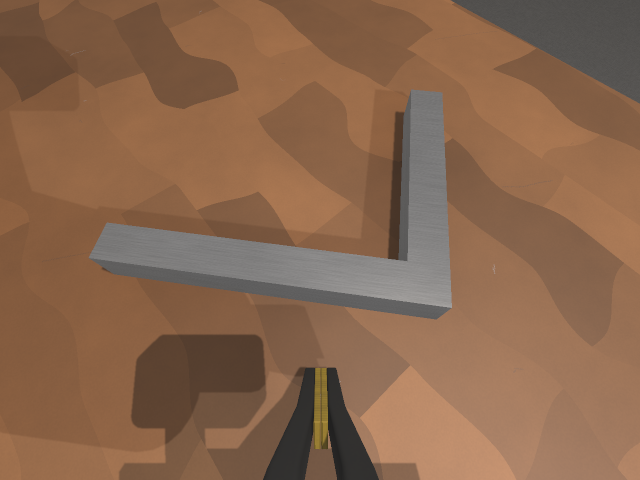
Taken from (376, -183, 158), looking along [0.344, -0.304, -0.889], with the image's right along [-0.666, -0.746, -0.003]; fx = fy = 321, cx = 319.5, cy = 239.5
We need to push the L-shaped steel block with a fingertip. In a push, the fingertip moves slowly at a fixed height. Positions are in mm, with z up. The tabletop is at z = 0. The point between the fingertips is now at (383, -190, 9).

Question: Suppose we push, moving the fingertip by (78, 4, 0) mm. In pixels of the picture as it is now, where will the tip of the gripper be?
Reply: (211, 258)

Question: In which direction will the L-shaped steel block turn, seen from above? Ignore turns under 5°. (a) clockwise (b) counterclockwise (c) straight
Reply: a
